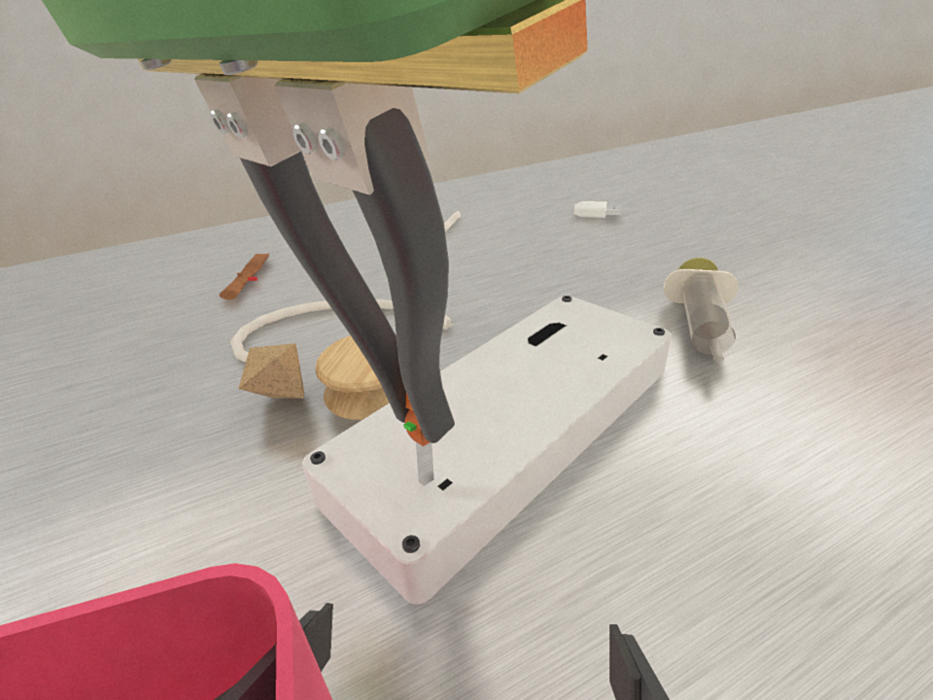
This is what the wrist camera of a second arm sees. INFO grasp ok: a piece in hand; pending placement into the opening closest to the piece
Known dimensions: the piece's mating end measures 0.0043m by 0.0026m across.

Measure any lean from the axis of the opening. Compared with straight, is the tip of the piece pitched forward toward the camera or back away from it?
The tip is pitched forward toward the camera.
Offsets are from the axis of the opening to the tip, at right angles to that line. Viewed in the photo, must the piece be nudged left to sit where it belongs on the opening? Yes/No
No
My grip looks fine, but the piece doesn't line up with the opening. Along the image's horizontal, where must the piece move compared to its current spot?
To the right of it.
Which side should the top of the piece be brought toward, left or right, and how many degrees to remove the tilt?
Left, 3.0°
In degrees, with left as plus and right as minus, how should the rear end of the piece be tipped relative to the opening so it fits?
+3.0°
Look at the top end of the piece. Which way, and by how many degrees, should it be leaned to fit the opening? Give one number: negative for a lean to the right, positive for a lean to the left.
+3.0°
